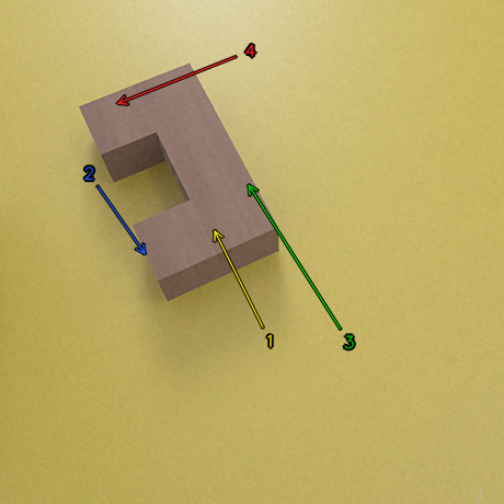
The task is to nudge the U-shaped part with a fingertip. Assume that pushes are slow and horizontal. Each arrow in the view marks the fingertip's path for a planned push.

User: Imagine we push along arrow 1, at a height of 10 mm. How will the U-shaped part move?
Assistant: It slides along with almost no turn.
